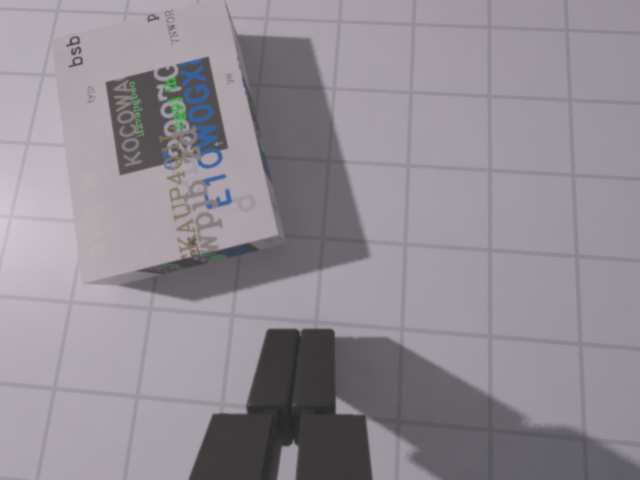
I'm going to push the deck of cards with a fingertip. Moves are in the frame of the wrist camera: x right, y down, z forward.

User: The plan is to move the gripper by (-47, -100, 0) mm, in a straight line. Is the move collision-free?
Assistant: No.

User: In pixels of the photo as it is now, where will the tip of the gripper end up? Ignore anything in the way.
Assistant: (149, 23)

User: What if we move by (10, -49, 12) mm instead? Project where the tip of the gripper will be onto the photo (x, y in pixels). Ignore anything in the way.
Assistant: (331, 192)

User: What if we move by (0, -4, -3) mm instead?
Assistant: (300, 337)
